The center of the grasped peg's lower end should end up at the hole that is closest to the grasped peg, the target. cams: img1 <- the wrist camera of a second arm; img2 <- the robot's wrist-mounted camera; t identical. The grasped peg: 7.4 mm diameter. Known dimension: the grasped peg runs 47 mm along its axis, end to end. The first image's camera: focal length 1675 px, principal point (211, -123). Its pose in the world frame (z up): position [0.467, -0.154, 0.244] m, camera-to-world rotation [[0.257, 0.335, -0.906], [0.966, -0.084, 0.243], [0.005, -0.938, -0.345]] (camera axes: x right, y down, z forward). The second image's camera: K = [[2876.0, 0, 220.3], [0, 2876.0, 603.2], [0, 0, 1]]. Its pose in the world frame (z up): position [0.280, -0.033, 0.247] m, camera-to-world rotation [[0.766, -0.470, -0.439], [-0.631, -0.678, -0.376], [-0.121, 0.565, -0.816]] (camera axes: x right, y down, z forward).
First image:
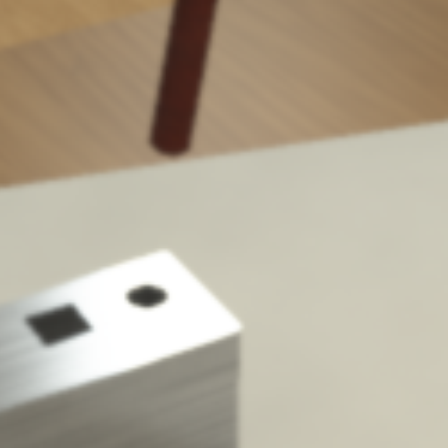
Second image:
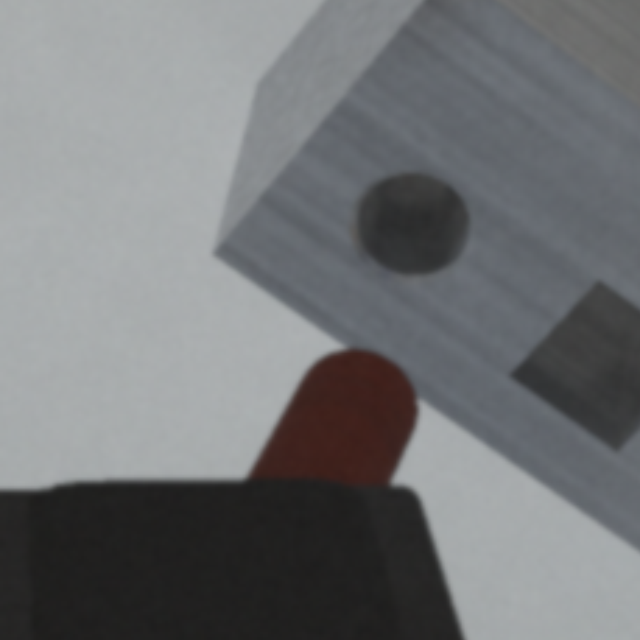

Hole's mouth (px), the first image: (146, 296)
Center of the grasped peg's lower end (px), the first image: (168, 148)
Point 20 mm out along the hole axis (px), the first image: (146, 198)
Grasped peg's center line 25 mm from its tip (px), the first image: (193, 15)
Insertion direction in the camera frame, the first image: [-0.01, 0.94, 0.35]
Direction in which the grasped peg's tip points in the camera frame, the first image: [-0.17, 0.94, 0.29]
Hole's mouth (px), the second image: (413, 228)
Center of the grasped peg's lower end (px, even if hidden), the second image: (360, 401)
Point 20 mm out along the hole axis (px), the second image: (391, 373)
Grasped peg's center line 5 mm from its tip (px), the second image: (343, 434)
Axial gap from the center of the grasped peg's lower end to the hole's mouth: 30.1 mm
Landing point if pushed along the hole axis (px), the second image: (396, 176)
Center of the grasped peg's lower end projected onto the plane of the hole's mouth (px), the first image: (169, 297)
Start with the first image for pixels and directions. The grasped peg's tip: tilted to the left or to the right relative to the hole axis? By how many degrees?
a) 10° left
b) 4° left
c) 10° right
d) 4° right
a
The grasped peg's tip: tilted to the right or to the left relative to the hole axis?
Left
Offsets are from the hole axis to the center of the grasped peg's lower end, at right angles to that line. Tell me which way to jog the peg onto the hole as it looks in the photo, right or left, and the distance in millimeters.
Left, 4.0 millimeters
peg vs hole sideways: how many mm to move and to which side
4.0 mm, left
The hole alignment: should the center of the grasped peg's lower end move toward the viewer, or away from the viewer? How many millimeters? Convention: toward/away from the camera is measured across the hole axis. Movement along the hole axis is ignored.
Away, 0.6 mm
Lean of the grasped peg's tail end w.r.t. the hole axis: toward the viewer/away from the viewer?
Away
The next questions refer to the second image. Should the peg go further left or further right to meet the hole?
right
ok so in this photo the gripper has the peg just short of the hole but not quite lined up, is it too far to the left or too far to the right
too far to the left
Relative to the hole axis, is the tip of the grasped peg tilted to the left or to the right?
Right
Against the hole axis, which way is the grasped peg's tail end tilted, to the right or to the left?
Left
